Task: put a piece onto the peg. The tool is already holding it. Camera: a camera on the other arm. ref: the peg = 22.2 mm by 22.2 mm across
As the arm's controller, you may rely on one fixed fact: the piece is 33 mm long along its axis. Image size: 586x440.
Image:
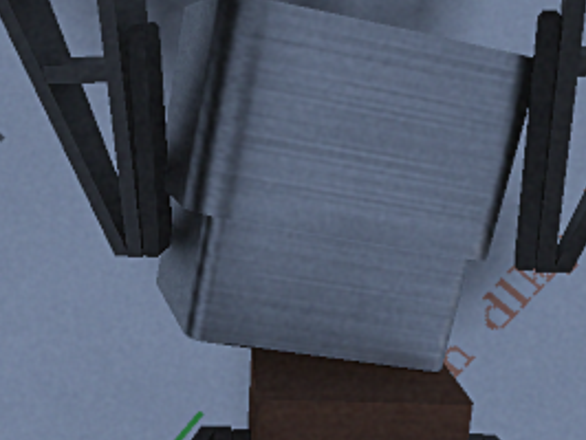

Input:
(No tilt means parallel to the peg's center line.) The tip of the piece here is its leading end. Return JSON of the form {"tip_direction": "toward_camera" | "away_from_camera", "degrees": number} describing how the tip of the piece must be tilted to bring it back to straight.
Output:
{"tip_direction": "away_from_camera", "degrees": 3}

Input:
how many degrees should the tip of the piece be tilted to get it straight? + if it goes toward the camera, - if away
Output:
-3°

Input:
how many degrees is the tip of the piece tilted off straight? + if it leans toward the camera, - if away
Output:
+3°

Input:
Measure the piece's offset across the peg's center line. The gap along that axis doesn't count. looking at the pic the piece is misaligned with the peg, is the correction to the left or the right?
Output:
to the right

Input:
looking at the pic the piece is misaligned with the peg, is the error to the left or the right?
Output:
to the left

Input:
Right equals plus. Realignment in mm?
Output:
8 mm

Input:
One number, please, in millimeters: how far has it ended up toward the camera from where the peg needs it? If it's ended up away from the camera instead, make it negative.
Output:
-9 mm

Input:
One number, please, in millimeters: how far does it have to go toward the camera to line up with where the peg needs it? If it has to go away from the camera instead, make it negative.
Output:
+9 mm

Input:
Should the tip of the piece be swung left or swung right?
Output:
It should be swung right.

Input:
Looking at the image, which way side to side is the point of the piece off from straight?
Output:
Left

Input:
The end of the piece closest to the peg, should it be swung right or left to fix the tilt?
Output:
It should be swung right.
